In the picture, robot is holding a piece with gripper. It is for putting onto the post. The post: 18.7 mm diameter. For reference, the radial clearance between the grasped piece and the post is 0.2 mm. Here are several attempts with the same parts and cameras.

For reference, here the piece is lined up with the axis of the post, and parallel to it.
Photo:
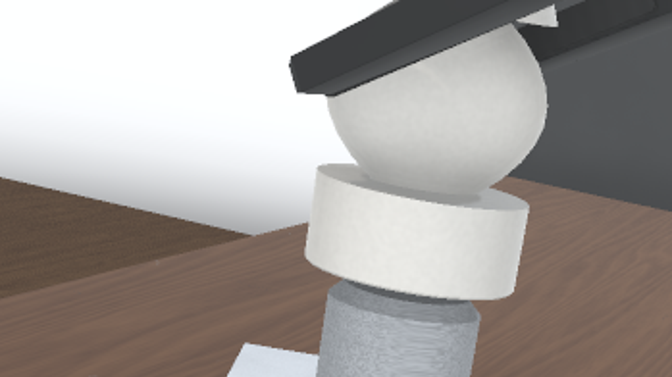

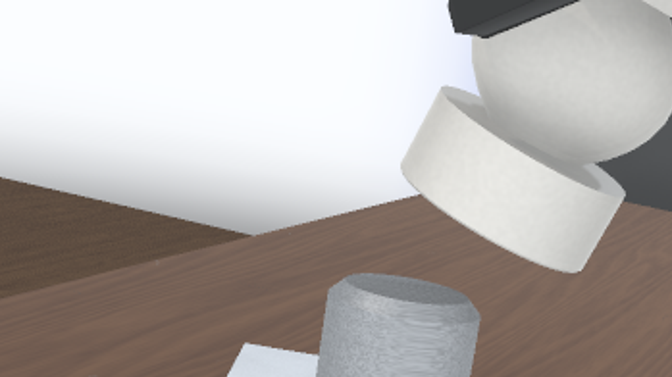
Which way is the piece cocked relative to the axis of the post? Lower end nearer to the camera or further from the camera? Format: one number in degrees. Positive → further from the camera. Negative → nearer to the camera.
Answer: +4

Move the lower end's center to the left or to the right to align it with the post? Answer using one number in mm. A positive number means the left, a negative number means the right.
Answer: +9

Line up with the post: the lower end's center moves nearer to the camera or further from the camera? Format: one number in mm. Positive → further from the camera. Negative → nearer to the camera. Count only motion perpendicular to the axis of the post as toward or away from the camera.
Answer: -4

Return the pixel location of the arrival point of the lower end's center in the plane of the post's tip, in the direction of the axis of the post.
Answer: (477, 295)

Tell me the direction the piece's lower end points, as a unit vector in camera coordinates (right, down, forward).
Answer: [-0.49, 0.80, 0.34]

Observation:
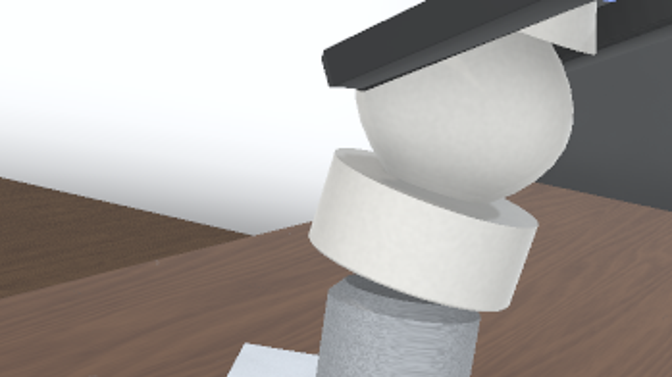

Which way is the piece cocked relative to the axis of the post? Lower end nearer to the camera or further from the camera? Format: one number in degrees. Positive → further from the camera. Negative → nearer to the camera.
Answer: +2

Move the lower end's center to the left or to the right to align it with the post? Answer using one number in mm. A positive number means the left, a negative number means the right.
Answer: 0

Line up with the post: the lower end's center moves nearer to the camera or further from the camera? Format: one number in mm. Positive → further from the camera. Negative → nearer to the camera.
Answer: 0

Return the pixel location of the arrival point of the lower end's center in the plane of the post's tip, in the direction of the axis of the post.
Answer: (406, 288)

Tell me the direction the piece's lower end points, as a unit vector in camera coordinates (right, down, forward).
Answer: [-0.34, 0.88, 0.33]
